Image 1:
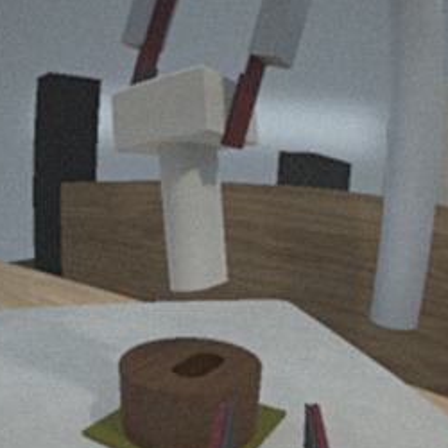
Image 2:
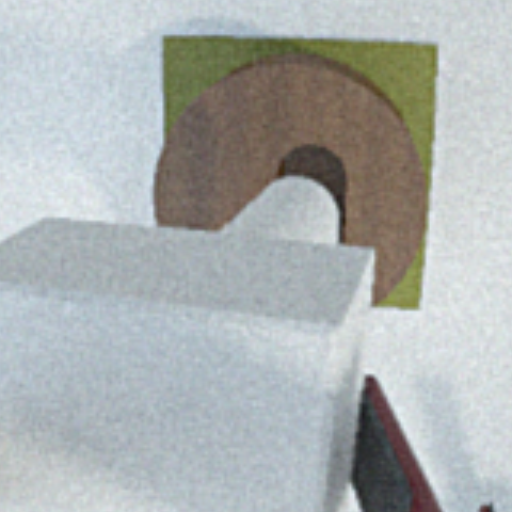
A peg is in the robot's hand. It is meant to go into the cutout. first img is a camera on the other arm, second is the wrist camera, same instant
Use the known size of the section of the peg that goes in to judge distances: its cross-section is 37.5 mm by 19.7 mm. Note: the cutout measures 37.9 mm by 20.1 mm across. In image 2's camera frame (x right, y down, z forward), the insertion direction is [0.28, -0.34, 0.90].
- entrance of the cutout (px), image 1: (199, 364)
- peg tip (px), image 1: (200, 284)
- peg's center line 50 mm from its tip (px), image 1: (192, 187)
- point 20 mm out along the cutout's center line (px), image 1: (200, 329)
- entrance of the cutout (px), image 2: (310, 209)
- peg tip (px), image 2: (295, 254)
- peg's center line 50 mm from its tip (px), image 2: (237, 335)
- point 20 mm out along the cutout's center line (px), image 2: (307, 229)
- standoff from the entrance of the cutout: 44 mm
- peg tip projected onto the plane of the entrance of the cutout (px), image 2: (305, 207)
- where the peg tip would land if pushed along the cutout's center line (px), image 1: (197, 363)
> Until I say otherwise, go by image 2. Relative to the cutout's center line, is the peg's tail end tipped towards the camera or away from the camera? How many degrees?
away, 1 degree
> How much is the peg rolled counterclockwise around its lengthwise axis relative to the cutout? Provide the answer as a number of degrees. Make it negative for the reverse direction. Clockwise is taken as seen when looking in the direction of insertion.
0
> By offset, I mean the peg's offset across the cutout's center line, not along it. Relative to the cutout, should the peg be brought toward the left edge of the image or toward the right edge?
It should be brought toward the right edge.
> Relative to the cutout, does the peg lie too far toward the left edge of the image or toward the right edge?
It lies too far toward the left edge.
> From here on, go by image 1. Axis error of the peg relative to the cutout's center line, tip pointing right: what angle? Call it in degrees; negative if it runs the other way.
7
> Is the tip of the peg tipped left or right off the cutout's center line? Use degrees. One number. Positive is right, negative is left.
7
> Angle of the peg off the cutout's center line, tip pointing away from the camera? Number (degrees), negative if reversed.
-4
